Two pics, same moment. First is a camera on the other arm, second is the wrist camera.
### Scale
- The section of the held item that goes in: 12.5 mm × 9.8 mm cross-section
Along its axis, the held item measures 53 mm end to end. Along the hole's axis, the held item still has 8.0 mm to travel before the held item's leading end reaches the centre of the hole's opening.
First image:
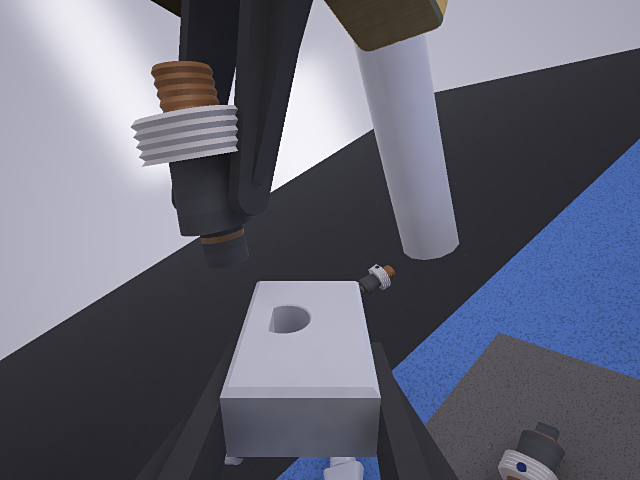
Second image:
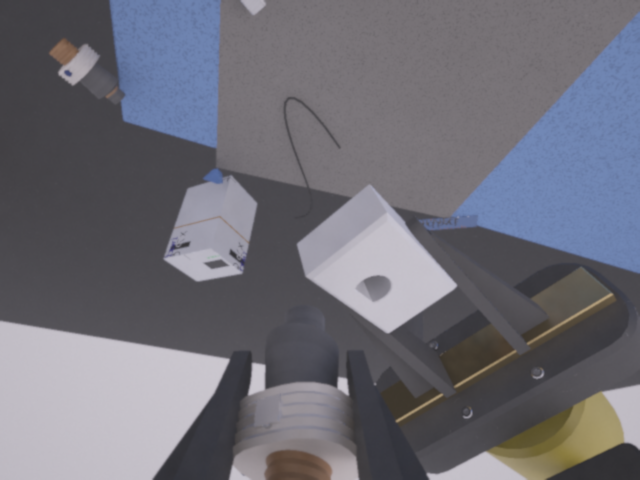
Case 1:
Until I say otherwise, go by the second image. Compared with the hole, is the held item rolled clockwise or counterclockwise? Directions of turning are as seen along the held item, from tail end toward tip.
Clockwise

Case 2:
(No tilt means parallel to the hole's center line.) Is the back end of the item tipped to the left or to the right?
left

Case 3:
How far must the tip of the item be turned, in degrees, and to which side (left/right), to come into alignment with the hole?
11.2 degrees, left

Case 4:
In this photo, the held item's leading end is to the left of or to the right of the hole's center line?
Left

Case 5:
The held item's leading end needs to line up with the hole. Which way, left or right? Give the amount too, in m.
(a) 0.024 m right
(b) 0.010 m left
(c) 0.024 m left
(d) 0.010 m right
a

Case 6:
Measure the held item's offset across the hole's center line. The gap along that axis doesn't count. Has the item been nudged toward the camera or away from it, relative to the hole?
Toward it

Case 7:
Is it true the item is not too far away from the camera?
Yes

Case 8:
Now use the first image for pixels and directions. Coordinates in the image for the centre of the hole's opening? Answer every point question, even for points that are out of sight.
(285,317)

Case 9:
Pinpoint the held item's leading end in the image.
(228,261)

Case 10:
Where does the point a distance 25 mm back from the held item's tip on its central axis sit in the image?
(207,175)

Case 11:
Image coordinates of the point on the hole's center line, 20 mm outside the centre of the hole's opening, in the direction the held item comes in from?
(282,246)

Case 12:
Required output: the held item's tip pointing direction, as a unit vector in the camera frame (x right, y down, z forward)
[0.16, 0.95, 0.26]

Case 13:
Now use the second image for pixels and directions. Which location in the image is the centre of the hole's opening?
(373,290)

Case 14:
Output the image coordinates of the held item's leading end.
(303,317)

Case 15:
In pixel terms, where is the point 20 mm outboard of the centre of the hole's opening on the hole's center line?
(394,339)

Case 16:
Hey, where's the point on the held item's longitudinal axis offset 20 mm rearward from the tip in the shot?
(302,378)

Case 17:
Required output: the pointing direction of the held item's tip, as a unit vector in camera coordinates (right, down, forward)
[-0.01, -0.63, 0.77]

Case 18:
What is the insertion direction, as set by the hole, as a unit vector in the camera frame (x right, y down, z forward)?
[-0.21, -0.61, 0.77]

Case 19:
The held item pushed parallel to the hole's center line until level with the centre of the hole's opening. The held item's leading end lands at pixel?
(299,298)

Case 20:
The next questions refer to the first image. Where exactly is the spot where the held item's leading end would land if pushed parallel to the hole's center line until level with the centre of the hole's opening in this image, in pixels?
(230,285)
